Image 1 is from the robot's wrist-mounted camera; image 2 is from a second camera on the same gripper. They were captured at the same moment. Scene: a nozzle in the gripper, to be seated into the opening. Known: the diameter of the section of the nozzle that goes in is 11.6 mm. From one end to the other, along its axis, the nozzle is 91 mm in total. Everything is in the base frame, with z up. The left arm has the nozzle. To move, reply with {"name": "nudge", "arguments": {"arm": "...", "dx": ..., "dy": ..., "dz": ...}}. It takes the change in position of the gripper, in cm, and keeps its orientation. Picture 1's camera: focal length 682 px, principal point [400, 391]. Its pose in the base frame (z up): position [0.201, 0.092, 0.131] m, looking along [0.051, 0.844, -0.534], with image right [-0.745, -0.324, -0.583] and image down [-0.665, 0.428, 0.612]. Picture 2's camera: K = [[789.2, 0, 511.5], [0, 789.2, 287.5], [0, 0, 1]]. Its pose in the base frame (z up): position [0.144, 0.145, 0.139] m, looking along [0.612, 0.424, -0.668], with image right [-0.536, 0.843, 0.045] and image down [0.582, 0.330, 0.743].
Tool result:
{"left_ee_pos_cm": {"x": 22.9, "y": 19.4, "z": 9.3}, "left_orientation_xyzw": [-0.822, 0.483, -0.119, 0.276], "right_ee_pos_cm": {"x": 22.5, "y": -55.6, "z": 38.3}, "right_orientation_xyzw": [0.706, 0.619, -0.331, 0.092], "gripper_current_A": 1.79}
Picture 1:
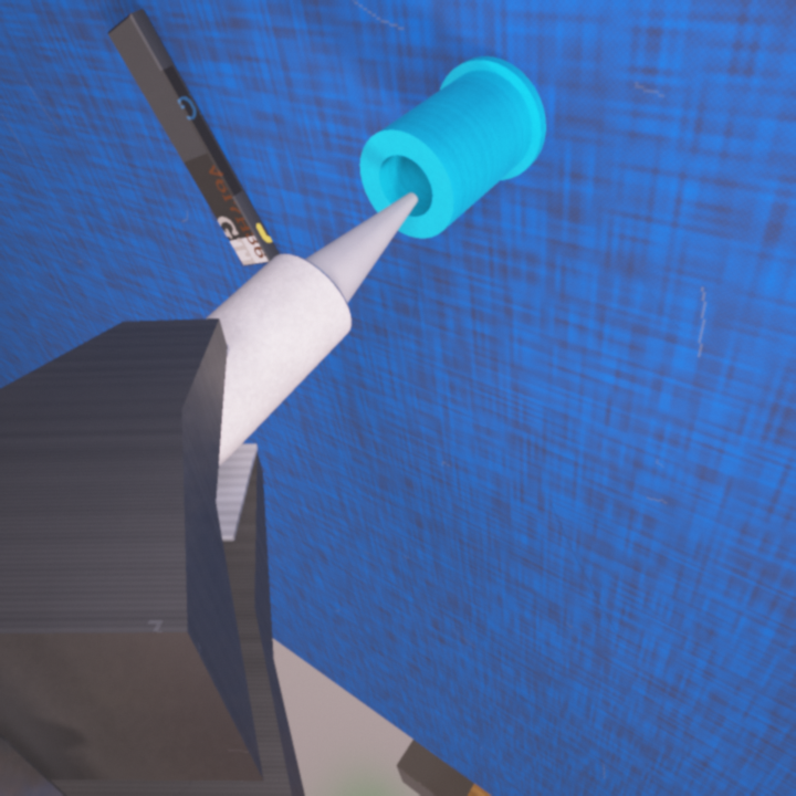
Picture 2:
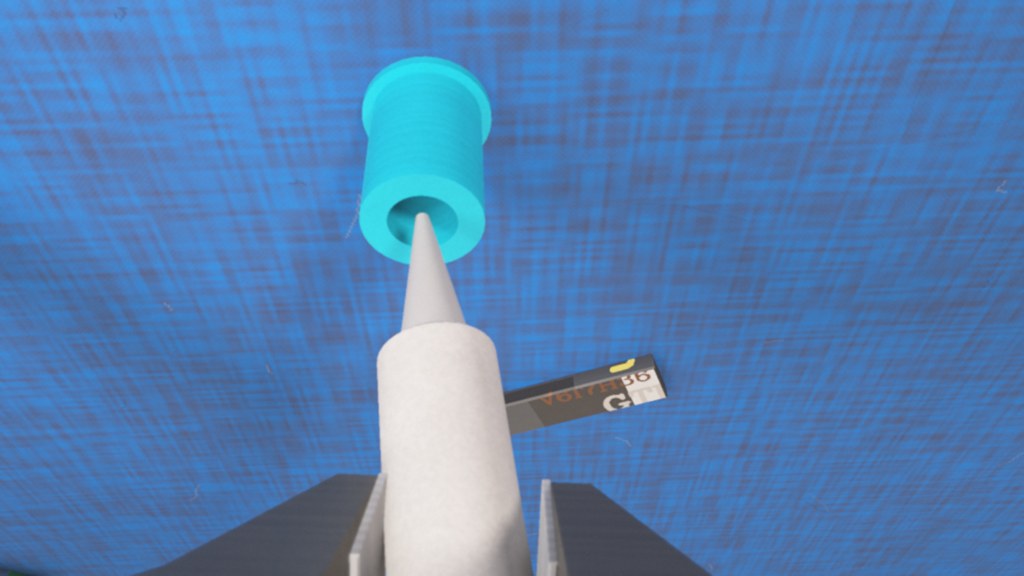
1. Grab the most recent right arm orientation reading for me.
[0.706, 0.619, -0.331, 0.092]
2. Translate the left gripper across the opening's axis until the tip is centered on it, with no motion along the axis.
{"name": "nudge", "arguments": {"arm": "left", "dx": 0.3, "dy": 0.2, "dz": 0.0}}
